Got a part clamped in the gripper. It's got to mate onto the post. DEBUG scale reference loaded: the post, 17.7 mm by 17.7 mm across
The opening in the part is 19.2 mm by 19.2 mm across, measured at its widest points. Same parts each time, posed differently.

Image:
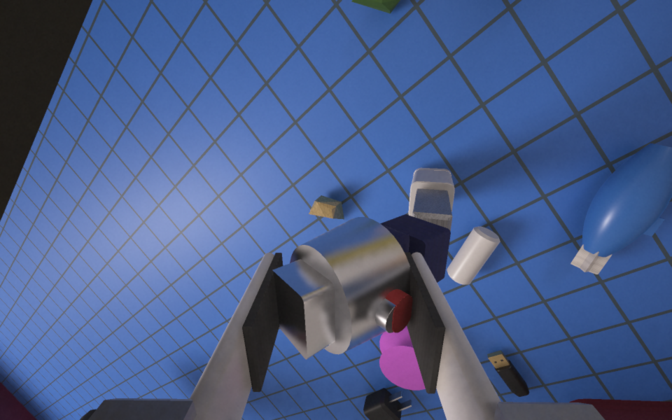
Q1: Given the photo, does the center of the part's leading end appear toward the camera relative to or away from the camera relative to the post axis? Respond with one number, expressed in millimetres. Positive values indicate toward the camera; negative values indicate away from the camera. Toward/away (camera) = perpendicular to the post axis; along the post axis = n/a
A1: 0.3
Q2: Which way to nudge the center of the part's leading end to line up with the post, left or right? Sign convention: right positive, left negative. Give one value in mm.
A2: 2.7
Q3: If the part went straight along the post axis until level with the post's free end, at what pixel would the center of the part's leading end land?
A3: x=424, y=231
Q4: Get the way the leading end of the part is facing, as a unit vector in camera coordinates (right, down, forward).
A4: [0.78, -0.23, 0.58]

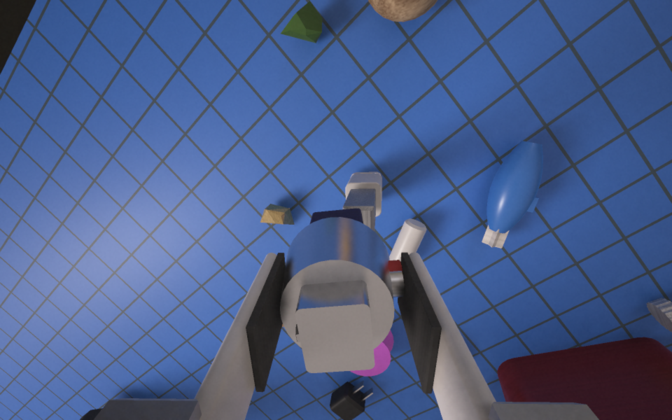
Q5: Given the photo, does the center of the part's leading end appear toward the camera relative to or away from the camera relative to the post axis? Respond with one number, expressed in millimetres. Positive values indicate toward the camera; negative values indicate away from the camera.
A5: 2.3
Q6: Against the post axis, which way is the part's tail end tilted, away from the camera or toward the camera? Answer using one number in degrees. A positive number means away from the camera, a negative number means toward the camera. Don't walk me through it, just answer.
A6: 0
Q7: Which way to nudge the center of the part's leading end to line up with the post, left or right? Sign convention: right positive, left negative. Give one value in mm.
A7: 8.1
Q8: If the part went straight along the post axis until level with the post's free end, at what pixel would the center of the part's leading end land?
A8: x=345, y=214
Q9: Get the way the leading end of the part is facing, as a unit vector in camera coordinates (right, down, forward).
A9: [0.02, -0.35, 0.94]

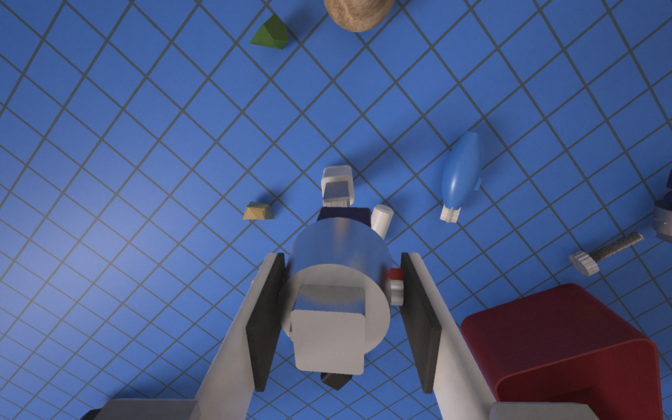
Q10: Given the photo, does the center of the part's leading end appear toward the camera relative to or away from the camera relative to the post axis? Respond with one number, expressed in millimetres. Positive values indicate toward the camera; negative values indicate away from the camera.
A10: 10.8
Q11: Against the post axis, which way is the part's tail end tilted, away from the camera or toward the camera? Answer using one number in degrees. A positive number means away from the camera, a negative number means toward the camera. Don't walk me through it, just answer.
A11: 2
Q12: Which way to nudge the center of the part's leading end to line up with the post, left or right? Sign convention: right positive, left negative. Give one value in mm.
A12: -4.8
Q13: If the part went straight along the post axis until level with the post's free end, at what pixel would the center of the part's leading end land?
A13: x=344, y=195
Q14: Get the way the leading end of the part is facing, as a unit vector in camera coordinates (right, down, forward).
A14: [0.10, -0.39, 0.92]

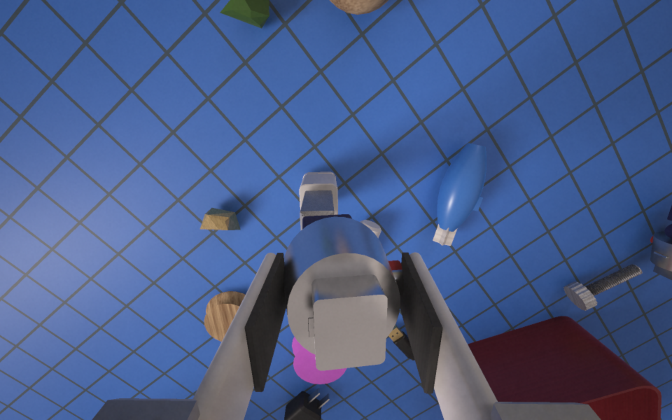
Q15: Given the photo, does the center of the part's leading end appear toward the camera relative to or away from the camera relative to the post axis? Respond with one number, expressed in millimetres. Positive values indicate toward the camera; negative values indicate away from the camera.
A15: 0.2
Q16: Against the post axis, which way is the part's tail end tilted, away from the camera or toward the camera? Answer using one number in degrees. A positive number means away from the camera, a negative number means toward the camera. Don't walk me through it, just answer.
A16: -2
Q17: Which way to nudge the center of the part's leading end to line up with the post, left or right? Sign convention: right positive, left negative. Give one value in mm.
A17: -4.9
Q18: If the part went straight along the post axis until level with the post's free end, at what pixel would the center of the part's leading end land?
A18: x=327, y=228
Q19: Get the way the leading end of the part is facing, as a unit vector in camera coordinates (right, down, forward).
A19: [-0.12, -0.28, 0.95]

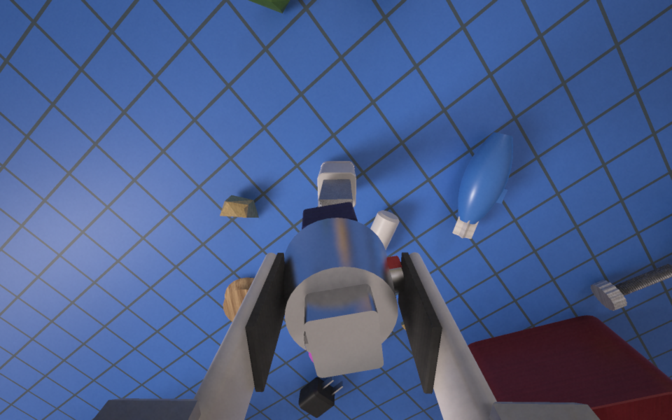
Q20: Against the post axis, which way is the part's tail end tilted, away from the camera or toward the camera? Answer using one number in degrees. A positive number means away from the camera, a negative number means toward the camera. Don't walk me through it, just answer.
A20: 4
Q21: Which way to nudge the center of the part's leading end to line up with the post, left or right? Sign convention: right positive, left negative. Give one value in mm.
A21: 1.9
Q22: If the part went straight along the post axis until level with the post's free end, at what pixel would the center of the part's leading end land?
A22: x=331, y=216
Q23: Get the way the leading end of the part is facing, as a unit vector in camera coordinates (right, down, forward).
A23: [-0.08, -0.42, 0.91]
